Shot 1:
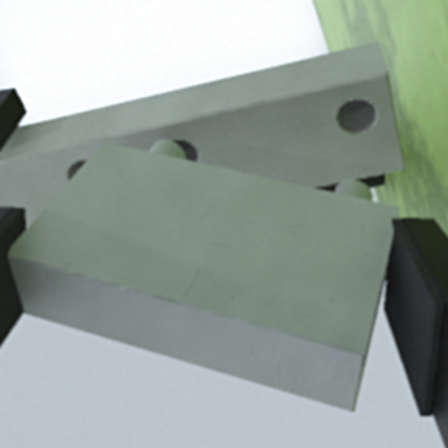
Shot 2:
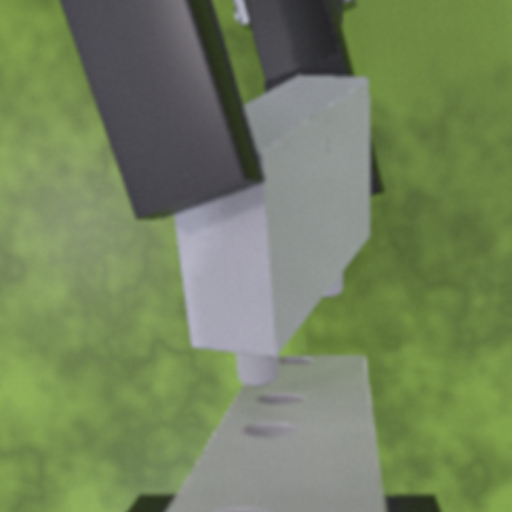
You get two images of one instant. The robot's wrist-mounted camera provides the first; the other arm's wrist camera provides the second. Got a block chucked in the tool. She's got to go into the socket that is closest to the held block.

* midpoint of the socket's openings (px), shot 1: (266, 137)
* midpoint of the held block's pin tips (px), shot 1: (259, 172)
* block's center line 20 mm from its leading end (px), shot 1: (229, 229)
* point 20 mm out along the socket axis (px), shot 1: (265, 186)
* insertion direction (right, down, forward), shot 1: [0.01, -0.55, 0.84]
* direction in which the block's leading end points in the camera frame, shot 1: [0.31, -0.57, 0.76]
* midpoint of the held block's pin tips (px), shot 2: (295, 330)
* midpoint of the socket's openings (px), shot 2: (288, 377)
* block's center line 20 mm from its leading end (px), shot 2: (290, 243)
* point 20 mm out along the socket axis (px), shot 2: (286, 288)
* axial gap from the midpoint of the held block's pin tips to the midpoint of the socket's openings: 11.1 mm
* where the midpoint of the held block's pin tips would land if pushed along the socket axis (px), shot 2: (296, 379)
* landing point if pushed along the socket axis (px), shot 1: (259, 145)
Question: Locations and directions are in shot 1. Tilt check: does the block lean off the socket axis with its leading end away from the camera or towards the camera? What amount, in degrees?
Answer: 3.8° towards
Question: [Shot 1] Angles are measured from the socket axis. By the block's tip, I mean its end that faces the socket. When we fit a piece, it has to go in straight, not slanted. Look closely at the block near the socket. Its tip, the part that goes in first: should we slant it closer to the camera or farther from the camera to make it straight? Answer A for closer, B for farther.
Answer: B
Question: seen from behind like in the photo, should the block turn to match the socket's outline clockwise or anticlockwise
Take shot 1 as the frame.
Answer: anticlockwise
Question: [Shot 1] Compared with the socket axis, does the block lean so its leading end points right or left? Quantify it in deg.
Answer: 17.5° right
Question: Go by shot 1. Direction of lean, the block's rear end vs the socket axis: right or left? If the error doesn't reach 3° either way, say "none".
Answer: left
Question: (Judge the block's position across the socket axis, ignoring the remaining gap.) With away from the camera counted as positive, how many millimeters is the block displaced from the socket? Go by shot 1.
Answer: 2.5 mm
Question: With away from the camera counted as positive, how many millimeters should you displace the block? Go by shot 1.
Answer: -2.5 mm
